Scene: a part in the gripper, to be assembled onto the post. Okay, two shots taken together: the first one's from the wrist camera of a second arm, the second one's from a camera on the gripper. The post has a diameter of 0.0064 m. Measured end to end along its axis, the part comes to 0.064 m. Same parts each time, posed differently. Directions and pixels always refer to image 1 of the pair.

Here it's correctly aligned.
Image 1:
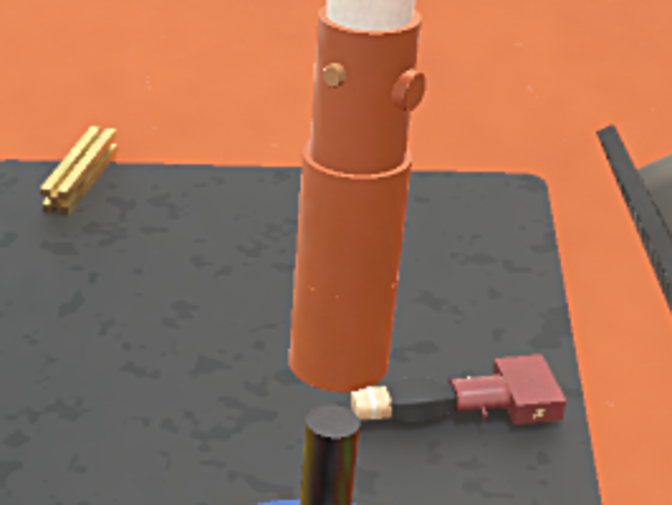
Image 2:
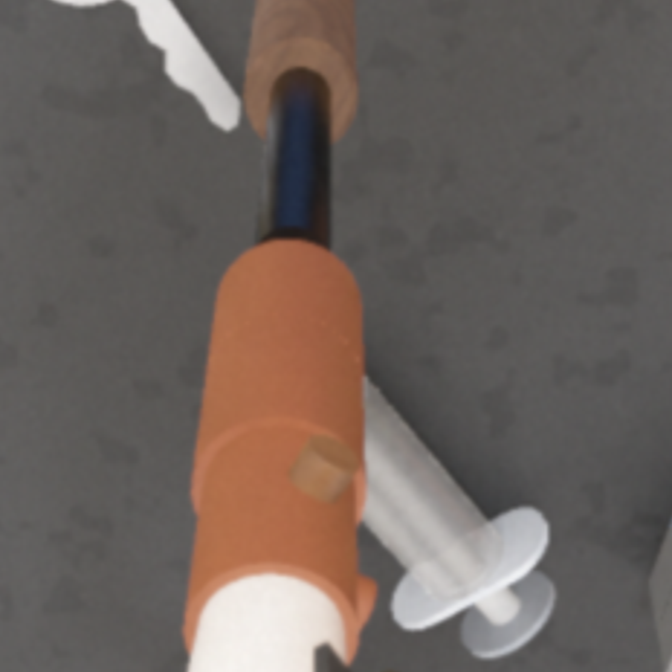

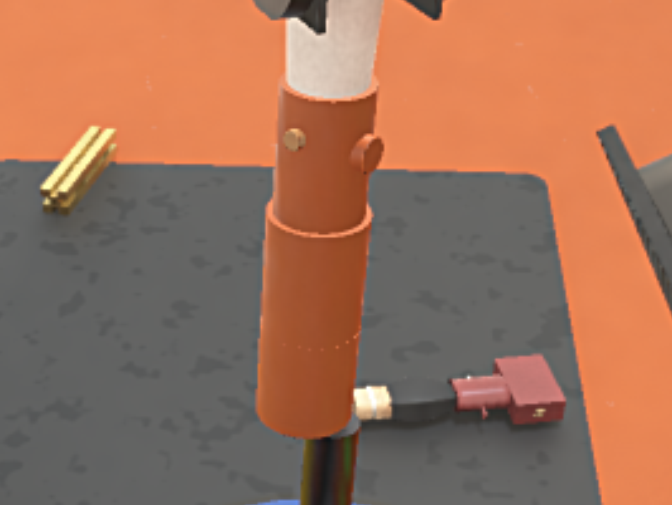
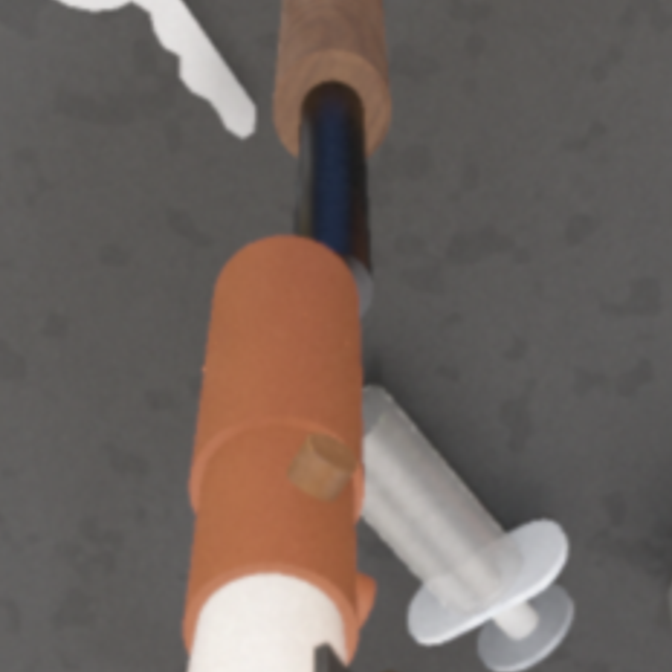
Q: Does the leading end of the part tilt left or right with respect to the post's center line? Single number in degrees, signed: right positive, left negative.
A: 0
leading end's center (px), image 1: [303, 411]
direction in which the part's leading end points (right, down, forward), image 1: [0.00, 0.82, 0.58]

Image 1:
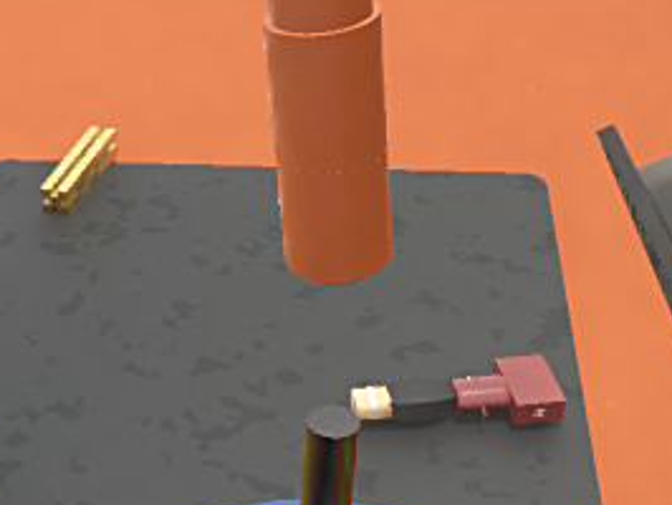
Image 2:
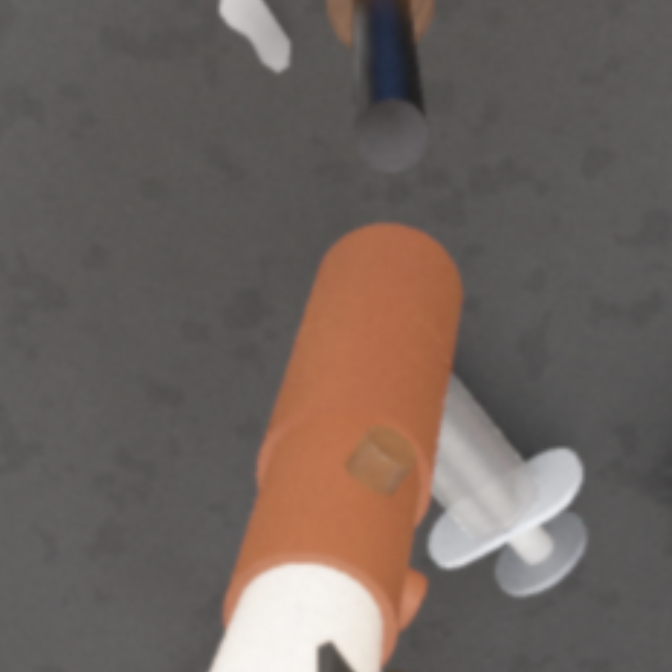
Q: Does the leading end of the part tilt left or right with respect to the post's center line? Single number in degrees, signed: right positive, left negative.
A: +8
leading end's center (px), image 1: [338, 257]
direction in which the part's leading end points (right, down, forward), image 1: [0.14, 0.82, 0.56]
